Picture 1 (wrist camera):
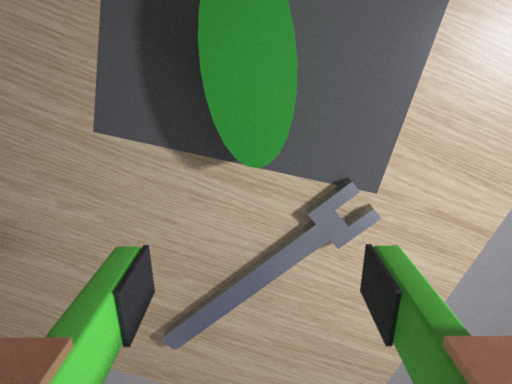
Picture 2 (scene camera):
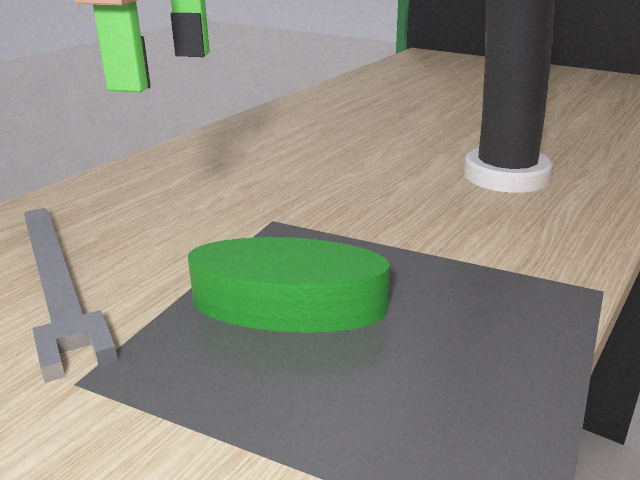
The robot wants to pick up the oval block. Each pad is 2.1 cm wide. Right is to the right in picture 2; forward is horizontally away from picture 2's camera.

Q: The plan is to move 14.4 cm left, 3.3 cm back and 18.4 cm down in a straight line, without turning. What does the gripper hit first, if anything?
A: The wrench
